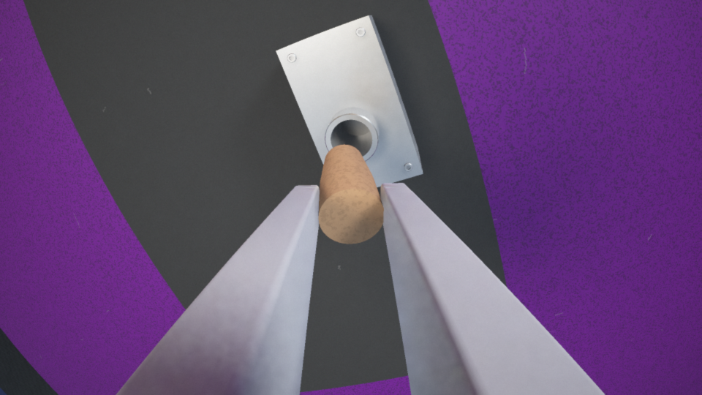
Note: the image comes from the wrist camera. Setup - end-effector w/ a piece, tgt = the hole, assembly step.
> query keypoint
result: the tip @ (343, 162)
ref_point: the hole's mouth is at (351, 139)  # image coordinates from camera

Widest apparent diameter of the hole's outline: 42 px
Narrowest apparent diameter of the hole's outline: 39 px
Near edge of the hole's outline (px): (356, 120)
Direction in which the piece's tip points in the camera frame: [-0.08, -0.52, 0.85]
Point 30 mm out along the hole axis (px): (343, 166)
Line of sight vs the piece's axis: 27 degrees
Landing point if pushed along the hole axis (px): (351, 134)
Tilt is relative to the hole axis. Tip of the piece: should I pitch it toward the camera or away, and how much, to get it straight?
Away, 2°
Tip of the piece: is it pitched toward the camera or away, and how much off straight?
Toward, 2°
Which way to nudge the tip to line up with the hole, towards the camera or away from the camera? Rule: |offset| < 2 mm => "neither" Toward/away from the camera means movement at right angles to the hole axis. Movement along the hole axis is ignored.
Away
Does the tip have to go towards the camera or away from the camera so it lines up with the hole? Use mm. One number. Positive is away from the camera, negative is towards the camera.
2.5
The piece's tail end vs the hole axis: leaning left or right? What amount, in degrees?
Right, 11 degrees
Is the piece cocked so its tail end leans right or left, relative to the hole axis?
Right
